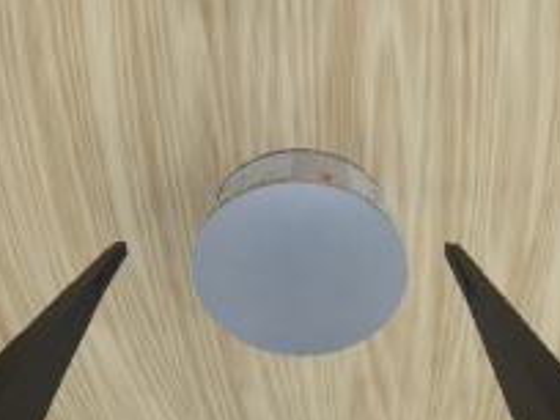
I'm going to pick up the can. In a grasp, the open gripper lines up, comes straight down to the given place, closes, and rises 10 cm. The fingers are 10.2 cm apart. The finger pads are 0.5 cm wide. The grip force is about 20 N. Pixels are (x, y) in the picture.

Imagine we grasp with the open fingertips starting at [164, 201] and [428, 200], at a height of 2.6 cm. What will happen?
A finger catches its edge, and pushes it aside.
